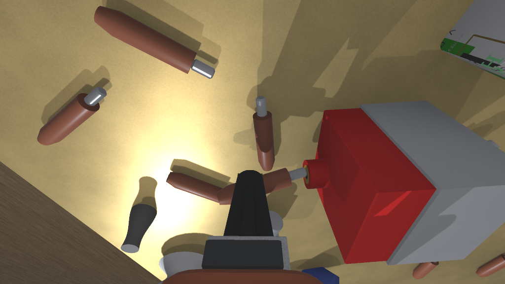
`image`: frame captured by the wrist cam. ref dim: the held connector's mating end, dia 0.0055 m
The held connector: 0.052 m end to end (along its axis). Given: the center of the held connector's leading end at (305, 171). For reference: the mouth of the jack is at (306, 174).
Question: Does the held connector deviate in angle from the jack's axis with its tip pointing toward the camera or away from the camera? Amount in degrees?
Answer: away, 4°

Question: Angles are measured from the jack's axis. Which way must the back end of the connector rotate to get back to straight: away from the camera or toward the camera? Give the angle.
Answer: Away from the camera, 4°

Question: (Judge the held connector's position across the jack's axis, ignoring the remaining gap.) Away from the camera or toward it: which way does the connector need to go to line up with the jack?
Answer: away

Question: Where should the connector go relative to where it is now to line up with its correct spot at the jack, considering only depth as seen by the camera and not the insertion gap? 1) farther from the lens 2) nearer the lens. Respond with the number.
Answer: 1

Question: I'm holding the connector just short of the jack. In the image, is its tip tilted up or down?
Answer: Up

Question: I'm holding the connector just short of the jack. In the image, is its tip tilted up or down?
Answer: Up

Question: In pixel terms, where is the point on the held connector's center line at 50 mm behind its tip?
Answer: (221, 197)

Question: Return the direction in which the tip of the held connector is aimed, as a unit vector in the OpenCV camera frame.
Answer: [0.95, -0.27, 0.14]

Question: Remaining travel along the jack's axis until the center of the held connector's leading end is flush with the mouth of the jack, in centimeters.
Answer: 0.2 cm

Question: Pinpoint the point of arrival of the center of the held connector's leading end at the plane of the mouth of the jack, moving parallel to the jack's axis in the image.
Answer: (309, 171)
